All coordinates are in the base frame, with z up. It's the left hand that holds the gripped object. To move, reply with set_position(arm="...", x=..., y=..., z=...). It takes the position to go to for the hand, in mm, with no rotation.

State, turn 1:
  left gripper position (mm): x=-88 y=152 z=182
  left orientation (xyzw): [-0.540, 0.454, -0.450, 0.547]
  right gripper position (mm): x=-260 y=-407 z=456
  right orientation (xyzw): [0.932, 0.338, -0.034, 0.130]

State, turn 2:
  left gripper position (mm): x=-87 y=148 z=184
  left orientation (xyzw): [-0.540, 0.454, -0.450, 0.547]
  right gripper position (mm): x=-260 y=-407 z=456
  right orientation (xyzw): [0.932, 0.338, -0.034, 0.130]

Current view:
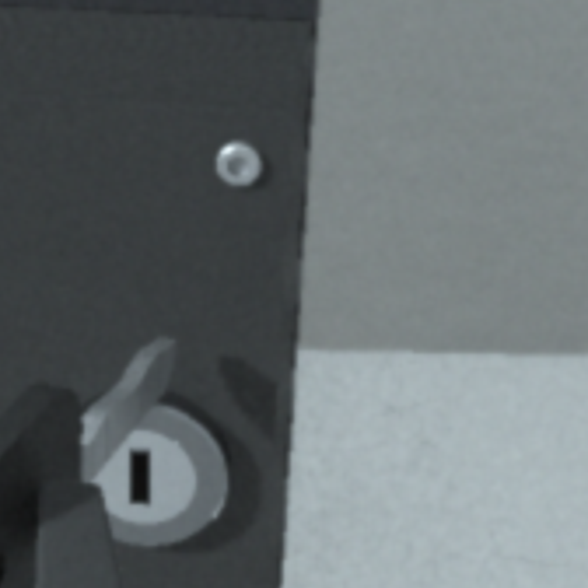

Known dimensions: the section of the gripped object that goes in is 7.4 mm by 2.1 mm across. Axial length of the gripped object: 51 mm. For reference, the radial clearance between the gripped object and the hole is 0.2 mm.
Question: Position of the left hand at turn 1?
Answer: x=-88 y=152 z=182
